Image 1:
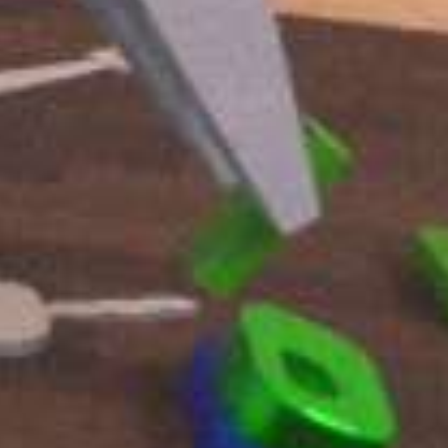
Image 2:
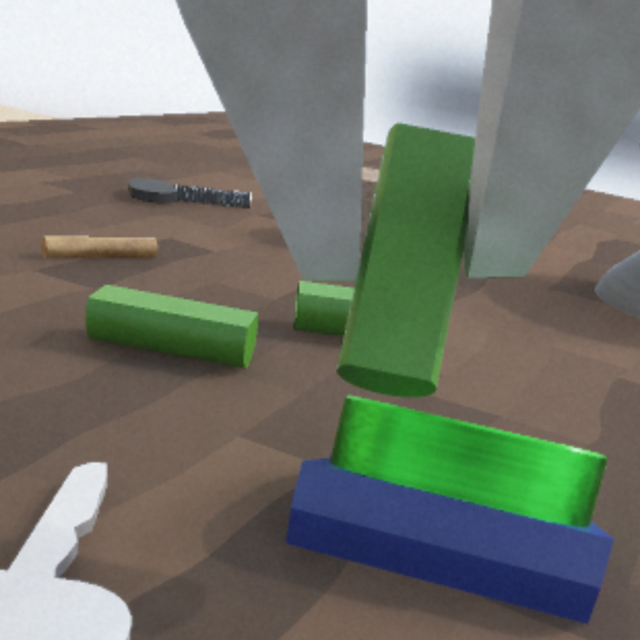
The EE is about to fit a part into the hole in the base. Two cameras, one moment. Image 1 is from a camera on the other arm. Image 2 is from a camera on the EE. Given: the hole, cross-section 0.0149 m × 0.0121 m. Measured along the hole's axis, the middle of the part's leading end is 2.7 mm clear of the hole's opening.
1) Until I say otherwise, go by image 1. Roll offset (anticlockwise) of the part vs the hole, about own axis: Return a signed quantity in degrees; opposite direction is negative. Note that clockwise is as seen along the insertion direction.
8

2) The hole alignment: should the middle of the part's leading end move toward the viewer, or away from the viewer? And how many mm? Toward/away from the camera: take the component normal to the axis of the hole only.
toward, 9.8 mm

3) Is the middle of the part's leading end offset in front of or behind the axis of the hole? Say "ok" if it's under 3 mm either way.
behind

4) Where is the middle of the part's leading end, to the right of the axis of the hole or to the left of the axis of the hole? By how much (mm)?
left, 24.8 mm

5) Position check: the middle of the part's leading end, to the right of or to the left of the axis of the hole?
left

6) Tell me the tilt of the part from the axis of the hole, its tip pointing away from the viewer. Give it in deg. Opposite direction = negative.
-8

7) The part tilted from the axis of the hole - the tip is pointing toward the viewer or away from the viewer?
toward

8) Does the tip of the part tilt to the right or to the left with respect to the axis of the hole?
left

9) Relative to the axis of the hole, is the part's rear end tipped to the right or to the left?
right

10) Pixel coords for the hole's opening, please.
(305, 373)

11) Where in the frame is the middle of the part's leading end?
(199, 273)

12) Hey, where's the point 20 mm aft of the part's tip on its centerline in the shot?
(273, 190)

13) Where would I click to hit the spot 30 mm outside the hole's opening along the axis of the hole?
(389, 227)

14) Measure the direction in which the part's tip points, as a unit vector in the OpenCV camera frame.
[-0.66, 0.73, 0.17]

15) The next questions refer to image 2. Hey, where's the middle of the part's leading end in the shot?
(386, 380)

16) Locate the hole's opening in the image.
(505, 432)

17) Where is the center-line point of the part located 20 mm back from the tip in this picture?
(415, 237)

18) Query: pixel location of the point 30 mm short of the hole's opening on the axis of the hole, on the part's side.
(557, 231)

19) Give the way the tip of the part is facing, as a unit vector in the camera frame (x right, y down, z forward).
[-0.21, 0.97, -0.15]

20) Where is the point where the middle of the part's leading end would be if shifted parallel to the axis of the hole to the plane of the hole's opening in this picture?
(381, 401)

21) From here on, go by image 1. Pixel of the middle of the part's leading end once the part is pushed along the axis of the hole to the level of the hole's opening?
(192, 286)

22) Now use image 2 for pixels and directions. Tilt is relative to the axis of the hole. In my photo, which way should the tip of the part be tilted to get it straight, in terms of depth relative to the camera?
Away from the camera

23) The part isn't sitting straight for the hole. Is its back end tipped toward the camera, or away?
Away
